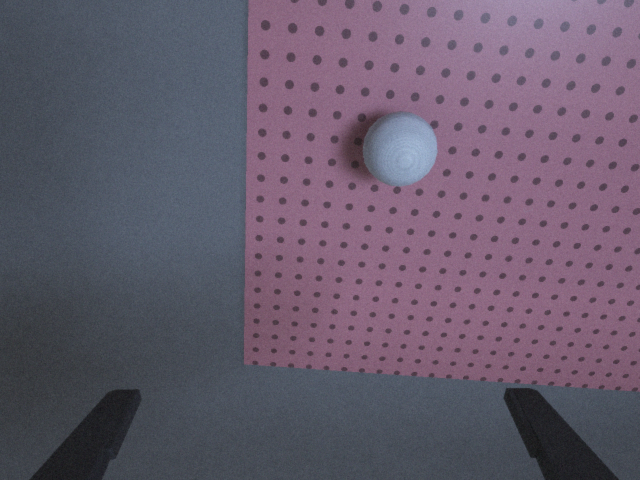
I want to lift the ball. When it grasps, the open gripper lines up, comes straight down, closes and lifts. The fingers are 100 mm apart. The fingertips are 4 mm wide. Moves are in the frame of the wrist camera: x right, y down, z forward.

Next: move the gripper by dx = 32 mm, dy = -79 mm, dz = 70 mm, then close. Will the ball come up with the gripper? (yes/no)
yes

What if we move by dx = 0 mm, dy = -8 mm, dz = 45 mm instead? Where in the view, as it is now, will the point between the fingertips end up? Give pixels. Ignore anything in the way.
[321, 330]

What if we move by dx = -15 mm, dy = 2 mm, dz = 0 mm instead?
[266, 401]

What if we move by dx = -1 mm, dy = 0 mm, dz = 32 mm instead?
[317, 360]
